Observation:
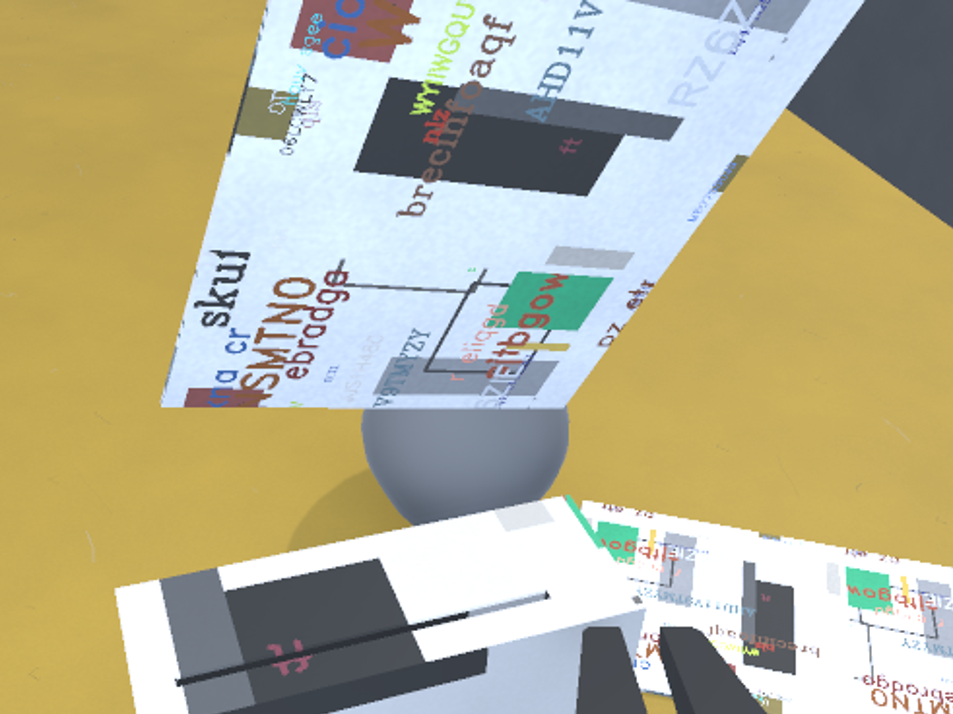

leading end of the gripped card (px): (379, 406)
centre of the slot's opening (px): (372, 635)
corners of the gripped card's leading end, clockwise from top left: (172, 402), (552, 404), (554, 409), (173, 408)
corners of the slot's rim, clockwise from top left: (184, 676), (538, 593), (542, 598), (186, 683)
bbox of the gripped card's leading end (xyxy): [172, 402, 554, 409]
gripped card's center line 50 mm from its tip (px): (551, 77)
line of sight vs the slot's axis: 43°
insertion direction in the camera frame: [-0.05, 0.78, 0.62]
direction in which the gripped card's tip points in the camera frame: [-0.36, 0.56, 0.75]
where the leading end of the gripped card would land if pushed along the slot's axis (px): (377, 606)
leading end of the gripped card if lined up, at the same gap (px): (372, 433)
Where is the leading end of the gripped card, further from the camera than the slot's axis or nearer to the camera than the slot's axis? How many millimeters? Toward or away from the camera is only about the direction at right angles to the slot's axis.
further, 6 mm
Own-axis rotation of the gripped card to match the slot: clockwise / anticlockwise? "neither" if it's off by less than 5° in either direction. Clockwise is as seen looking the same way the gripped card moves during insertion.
neither
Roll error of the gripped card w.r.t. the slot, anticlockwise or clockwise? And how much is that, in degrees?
0°
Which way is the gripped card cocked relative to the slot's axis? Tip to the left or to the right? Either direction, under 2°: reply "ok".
left
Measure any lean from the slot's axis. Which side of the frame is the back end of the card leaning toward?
Right
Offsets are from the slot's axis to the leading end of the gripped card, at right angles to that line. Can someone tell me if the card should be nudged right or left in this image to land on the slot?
It should be nudged left.
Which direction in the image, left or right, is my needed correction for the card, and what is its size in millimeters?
Left, 1 mm
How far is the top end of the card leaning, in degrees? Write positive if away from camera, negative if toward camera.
-16°
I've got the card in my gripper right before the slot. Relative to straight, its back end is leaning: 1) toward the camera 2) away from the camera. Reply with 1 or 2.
1
